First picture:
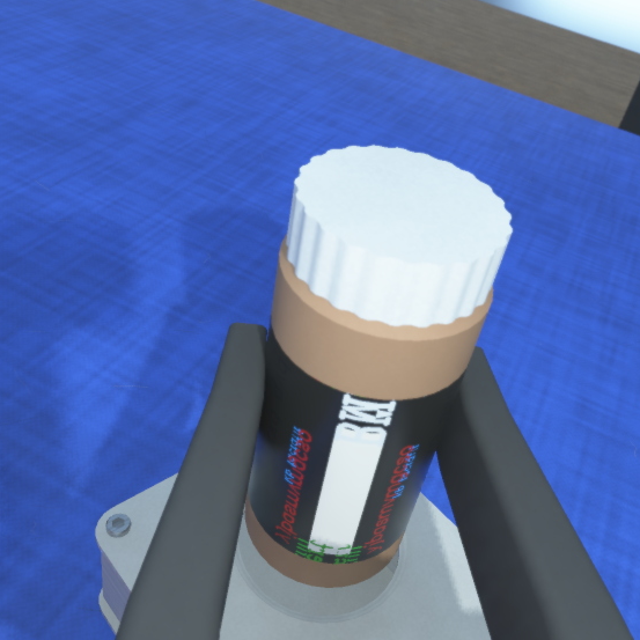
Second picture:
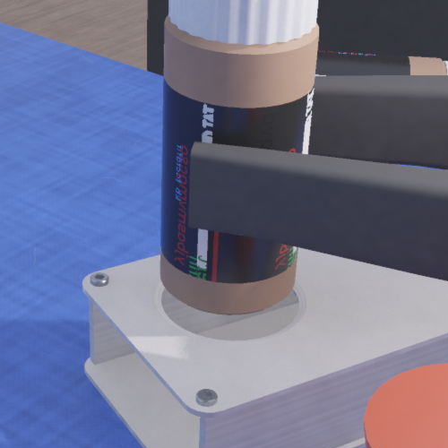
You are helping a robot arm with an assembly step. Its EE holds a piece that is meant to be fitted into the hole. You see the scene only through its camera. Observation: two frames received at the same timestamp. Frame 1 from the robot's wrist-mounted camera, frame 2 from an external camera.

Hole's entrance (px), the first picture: (321, 535)
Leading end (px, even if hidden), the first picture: (324, 516)
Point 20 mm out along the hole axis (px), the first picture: (335, 485)
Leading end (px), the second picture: (227, 280)
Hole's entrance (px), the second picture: (230, 298)
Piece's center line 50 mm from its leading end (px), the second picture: (236, 120)
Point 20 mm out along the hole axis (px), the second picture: (233, 237)
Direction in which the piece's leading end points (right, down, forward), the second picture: [-0.04, 0.84, 0.54]
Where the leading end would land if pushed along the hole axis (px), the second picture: (226, 297)
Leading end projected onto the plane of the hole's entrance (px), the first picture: (320, 530)
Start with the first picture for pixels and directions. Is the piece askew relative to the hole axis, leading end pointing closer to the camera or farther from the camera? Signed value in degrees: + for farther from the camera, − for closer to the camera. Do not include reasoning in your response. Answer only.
1
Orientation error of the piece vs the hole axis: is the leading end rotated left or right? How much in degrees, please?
Right, 1°
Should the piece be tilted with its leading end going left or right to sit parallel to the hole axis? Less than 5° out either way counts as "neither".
neither
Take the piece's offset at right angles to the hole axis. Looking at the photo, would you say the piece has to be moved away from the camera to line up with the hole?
No
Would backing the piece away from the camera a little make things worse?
Yes
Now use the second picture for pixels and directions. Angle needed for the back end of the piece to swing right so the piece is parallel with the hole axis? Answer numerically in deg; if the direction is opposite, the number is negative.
0
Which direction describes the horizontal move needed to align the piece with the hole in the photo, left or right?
Right
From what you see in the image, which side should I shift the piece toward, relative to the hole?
The right
